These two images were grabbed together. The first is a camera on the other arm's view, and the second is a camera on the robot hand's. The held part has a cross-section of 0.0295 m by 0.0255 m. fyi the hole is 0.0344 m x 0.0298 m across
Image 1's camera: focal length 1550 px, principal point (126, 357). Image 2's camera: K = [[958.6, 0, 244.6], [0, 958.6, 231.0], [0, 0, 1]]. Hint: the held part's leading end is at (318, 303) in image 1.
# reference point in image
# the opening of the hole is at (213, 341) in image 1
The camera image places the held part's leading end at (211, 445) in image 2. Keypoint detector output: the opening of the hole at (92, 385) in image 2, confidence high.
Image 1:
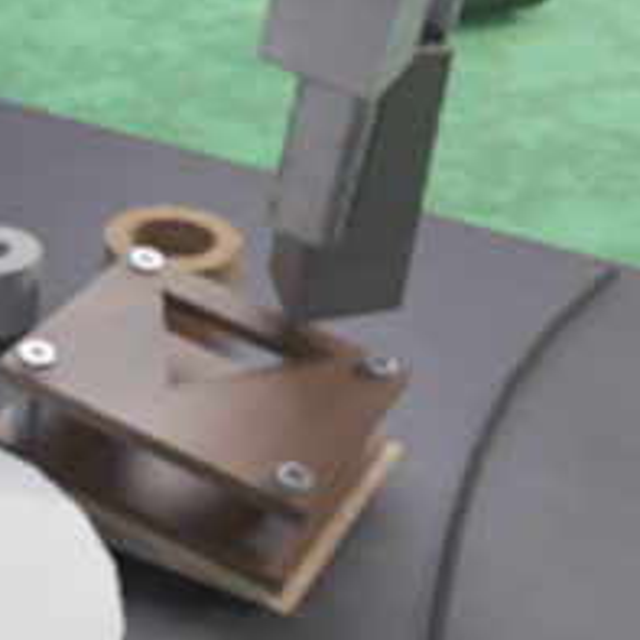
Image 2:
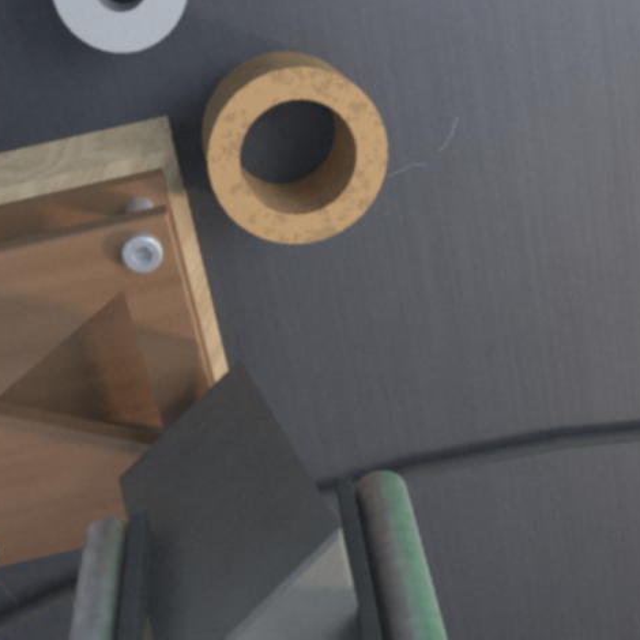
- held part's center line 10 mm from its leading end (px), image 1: (326, 257)
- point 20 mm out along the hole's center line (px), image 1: (235, 256)
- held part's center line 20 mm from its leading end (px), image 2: (237, 505)
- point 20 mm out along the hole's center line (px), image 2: (89, 458)
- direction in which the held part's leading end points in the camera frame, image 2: [-0.23, -0.26, 0.94]
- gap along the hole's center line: 6.6 mm
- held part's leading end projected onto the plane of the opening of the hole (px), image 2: (208, 423)
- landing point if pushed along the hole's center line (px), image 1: (310, 330)
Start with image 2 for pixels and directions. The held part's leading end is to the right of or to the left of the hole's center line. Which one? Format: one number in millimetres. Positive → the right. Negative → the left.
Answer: 20.2
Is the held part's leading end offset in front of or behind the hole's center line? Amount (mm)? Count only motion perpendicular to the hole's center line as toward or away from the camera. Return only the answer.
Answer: 9.9 mm behind
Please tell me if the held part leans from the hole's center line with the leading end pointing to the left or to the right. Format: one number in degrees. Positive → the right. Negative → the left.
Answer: -7
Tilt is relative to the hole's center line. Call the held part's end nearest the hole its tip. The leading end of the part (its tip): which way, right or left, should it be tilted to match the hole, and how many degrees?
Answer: Right, 7°
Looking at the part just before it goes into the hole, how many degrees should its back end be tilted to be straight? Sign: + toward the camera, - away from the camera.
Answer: -10°
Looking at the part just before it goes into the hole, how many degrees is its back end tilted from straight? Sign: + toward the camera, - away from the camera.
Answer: +10°
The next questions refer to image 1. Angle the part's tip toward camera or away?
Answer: away
